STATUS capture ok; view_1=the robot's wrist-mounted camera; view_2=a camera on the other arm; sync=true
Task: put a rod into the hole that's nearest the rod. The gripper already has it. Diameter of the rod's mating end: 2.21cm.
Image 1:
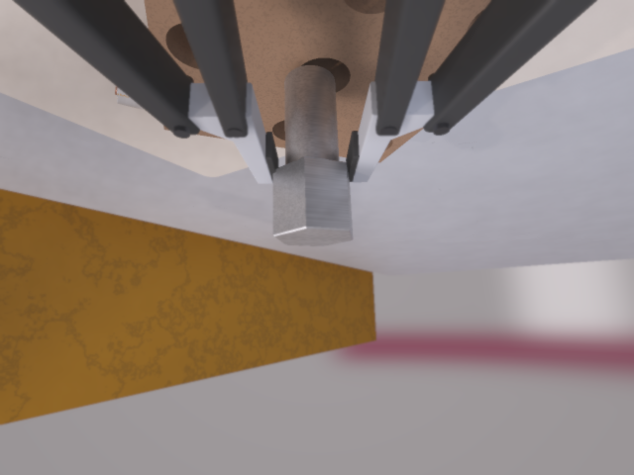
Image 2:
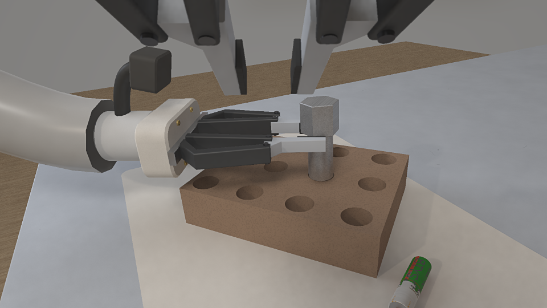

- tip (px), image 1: [309, 83]
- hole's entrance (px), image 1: [323, 77]
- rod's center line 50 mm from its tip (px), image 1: [313, 191]
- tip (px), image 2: [320, 175]
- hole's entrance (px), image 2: [321, 174]
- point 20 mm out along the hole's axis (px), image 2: [321, 155]
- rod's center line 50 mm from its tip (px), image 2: [319, 123]
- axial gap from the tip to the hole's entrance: 2.9 mm
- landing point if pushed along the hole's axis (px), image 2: [320, 177]
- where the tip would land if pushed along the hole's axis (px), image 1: [309, 77]

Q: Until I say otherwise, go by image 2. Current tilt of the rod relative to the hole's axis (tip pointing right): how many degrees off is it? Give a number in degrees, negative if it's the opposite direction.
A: 1.2

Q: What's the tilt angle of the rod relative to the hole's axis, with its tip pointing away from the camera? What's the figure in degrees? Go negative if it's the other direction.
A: -0.9

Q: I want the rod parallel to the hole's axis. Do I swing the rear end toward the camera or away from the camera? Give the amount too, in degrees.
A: toward, 0.9 degrees

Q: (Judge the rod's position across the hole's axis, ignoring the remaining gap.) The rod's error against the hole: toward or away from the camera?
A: Toward

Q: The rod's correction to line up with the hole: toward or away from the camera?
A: Away
